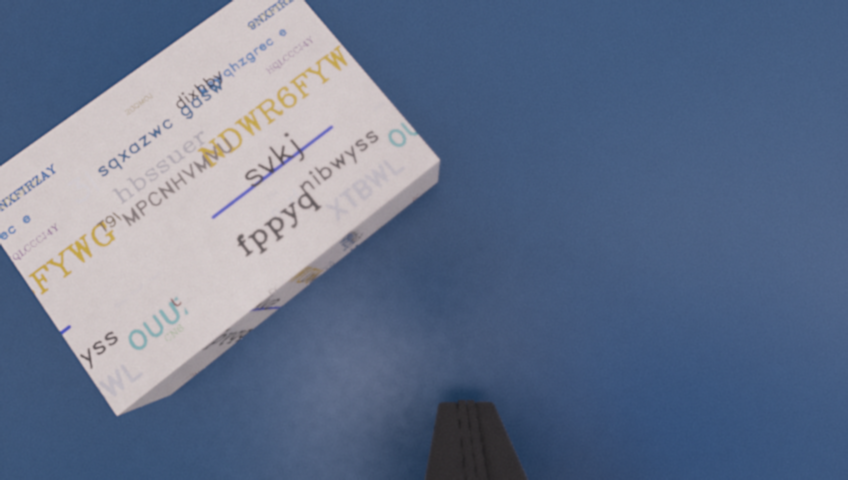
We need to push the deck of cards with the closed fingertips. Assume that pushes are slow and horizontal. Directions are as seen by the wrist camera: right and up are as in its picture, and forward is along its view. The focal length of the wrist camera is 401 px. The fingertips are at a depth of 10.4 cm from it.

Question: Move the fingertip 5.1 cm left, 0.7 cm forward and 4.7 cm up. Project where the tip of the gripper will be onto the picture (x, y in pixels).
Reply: (279, 234)

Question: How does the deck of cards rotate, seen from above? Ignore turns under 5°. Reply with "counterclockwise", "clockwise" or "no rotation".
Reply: no rotation
